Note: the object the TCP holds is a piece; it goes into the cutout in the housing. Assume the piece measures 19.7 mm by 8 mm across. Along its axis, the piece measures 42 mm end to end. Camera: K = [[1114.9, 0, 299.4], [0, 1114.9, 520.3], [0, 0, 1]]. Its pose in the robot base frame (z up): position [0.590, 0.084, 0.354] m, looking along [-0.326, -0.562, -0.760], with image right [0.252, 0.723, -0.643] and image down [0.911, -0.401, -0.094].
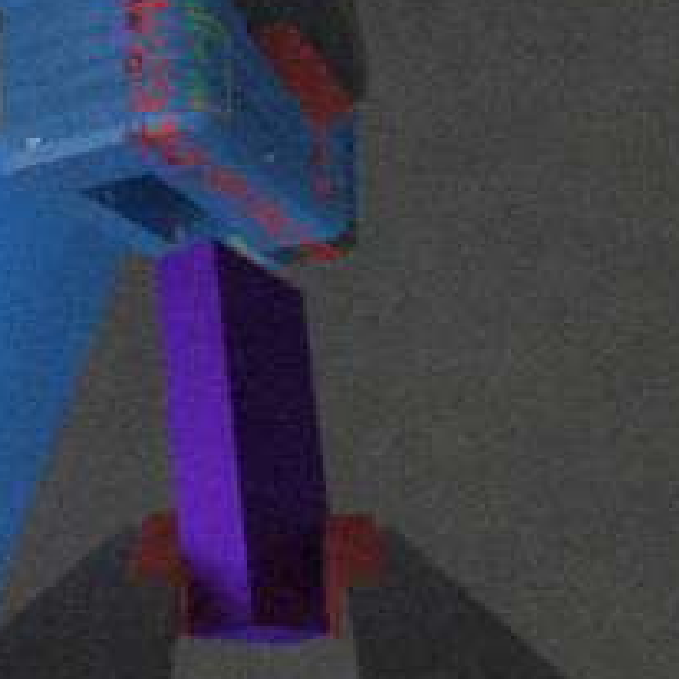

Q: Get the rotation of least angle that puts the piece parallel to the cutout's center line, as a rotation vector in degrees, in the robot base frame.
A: [0, 2, -8]
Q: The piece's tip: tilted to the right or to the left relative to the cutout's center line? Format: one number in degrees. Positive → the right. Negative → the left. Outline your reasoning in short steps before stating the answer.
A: Tip at (231, 276)
30 mm back along its center line: (258, 525)
If it were straight, that would be at (237, 531)
The difference has a component of 20.0 px to the right
At about 8.88 px/mm, that's 20.0 / 8.88 = 2.3 mm
Its tail end leans asin(2.3 / 30) = 4° that way, so its tip points to the left
Answer: -4
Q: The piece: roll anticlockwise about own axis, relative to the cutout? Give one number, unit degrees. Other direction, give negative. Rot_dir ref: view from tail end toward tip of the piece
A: 4
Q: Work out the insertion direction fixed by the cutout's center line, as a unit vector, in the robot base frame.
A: [-0.95, 0.32, 0.03]
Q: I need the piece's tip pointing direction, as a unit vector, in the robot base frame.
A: [-0.98, 0.19, 0.00]
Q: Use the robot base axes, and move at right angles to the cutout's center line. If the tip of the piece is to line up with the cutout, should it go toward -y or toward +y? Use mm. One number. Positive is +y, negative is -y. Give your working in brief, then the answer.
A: Move to the right ≈ -8.3 mm, along [0.20, 0.68, -0.71]
Move further from the camera ≈ 13.8 mm, along [-0.25, -0.66, -0.71]
y: -8.3 × 0.68 + 13.8 × -0.66 = -14.8 mm
Answer: -14.8
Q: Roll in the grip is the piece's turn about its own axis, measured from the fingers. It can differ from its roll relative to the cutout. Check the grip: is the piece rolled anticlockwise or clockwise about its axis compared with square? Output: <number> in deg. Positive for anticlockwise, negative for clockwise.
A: 32
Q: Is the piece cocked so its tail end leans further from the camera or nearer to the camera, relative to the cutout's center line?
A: Nearer
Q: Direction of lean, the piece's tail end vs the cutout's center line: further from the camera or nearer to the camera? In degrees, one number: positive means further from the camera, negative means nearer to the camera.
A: -6
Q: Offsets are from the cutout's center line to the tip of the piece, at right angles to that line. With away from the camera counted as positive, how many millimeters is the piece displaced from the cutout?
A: -13.8 mm
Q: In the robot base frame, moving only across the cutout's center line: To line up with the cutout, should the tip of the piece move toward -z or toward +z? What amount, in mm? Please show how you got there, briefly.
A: Move to the right ≈ -8.3 mm, along [0.20, 0.68, -0.71]
Move further from the camera ≈ 13.8 mm, along [-0.25, -0.66, -0.71]
z: -8.3 × -0.71 + 13.8 × -0.71 = -3.9 mm
Answer: -z, 3.9 mm
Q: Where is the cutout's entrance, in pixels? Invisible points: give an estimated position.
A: (163, 212)
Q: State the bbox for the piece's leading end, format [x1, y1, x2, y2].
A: [153, 236, 302, 310]
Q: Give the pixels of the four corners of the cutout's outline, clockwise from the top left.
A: (76, 190), (151, 172), (240, 232), (173, 246)
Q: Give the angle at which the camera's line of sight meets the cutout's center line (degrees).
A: 68°
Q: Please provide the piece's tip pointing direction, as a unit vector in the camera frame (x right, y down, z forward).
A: [-0.11, -0.97, 0.21]
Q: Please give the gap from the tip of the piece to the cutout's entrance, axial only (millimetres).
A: 13.1 mm
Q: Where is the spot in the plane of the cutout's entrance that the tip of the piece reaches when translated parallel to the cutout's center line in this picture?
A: (229, 168)
